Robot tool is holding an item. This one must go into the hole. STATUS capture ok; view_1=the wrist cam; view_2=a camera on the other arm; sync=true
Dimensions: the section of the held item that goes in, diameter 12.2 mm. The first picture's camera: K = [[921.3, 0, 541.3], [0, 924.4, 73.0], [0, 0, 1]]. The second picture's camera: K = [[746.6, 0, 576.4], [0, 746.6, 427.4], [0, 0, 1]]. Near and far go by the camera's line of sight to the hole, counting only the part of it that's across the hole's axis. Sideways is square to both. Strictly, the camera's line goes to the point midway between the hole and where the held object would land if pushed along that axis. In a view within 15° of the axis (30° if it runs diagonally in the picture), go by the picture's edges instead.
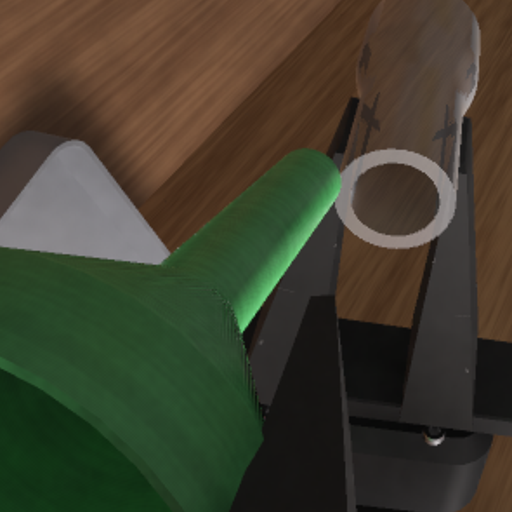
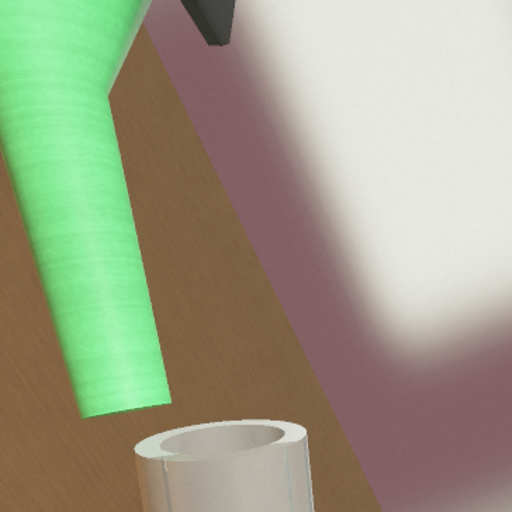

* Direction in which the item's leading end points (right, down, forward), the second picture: [0.19, 0.98, 0.09]
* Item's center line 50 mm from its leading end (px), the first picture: [123, 384]
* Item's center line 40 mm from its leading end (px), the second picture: [43, 78]
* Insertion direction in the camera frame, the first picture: [-0.04, -0.47, 0.88]

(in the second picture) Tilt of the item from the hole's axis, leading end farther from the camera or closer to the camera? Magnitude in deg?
Closer, 13°

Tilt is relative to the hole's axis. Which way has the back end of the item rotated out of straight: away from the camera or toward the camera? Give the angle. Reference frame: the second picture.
Away from the camera, 13°
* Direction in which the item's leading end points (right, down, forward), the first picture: [0.12, -0.28, 0.95]

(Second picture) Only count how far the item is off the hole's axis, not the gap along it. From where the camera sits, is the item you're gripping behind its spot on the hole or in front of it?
Behind
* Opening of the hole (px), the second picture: [224, 438]
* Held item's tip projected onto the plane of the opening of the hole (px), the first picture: [312, 169]
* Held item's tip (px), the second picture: [127, 411]
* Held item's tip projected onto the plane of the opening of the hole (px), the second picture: [130, 431]
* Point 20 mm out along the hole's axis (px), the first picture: [379, 288]
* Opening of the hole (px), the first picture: [395, 200]
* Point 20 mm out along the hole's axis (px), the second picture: [203, 267]

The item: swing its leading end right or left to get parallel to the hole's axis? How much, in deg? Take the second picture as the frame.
Left, 5°

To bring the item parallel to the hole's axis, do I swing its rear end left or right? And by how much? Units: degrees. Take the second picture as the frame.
Right, 5°
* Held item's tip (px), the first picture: [309, 179]
